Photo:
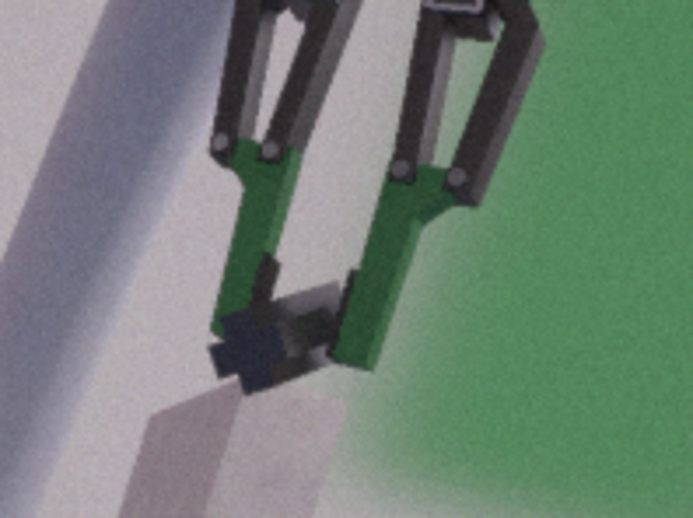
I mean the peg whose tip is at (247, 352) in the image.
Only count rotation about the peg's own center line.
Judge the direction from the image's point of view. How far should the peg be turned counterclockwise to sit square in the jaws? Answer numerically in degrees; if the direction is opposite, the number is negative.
-28.0
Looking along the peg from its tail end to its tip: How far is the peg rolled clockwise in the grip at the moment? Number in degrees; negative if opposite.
28.0
